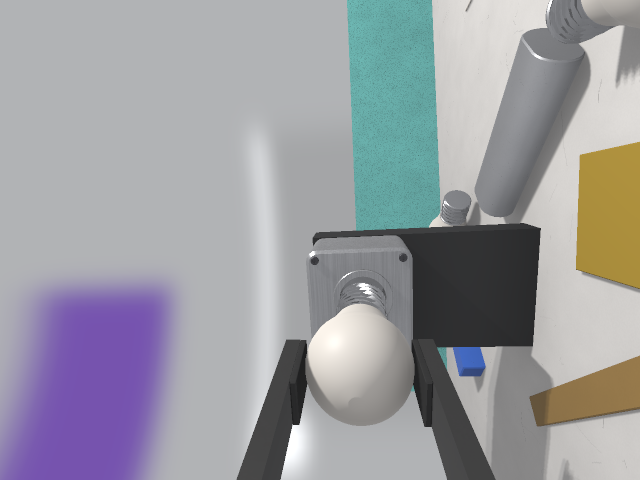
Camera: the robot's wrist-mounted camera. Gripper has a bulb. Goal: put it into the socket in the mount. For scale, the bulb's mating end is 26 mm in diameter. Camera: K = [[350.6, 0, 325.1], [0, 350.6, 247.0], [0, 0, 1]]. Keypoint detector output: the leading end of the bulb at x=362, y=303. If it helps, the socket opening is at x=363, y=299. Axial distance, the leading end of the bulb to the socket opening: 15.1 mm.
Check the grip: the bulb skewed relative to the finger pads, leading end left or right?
Right

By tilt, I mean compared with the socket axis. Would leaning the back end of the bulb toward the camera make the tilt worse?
No

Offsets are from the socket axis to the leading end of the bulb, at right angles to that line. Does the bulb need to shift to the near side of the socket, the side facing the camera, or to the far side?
far

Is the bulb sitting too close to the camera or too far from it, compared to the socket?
Too close

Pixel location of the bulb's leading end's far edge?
x=363, y=322

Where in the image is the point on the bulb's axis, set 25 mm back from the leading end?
x=360, y=327

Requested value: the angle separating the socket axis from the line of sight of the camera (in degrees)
20

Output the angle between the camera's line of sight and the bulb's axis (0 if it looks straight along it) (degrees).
27

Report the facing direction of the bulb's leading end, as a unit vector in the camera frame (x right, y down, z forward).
[0.12, -0.31, 0.94]

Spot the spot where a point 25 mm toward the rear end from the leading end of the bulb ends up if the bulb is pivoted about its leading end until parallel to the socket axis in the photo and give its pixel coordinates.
x=362, y=322

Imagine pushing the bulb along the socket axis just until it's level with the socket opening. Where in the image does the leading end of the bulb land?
x=361, y=293

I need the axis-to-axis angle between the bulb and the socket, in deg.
6
